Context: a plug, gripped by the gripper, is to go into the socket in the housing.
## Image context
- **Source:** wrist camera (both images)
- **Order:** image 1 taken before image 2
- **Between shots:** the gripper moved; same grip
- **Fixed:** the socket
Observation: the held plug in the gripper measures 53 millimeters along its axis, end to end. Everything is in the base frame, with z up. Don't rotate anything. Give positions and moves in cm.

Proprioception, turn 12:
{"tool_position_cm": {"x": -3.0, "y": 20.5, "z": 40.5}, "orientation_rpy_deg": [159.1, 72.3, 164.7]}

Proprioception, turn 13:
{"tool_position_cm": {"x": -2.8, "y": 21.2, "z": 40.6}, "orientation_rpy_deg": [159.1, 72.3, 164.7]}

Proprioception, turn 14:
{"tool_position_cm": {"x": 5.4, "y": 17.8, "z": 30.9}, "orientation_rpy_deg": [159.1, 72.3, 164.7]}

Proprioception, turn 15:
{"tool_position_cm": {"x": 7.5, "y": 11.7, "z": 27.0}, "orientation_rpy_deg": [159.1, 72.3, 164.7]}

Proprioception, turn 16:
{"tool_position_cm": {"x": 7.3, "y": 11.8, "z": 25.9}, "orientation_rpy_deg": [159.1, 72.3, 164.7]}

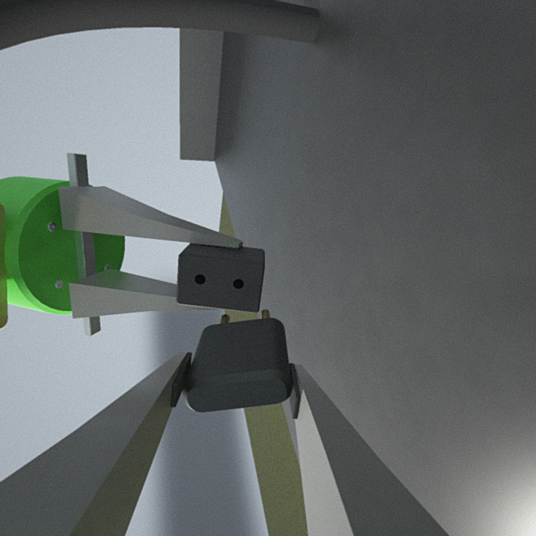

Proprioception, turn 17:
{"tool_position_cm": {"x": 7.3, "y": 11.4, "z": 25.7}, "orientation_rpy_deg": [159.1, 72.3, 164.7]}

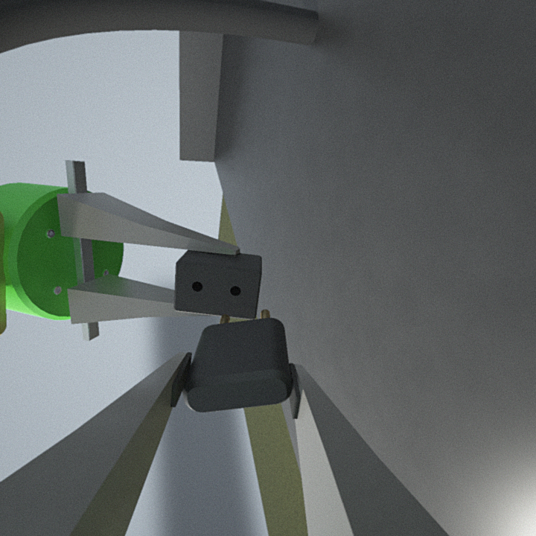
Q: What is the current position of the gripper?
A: {"x": 7.3, "y": 11.4, "z": 25.7}

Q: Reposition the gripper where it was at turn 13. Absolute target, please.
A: {"x": -2.8, "y": 21.2, "z": 40.6}

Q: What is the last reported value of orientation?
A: [159.1, 72.3, 164.7]

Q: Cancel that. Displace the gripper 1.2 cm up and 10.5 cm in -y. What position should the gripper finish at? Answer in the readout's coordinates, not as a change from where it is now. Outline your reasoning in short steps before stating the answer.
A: Now at {"x": 7.3, "y": 11.4, "z": 25.7}
Move by {"x": 0.0, "y": -10.5, "z": 1.2}
x: 7.3 + 0.0 = 7.3
y: 11.4 - 10.5 = 0.9
z: 25.7 + 1.2 = 26.9
So: {"x": 7.3, "y": 0.9, "z": 26.9}
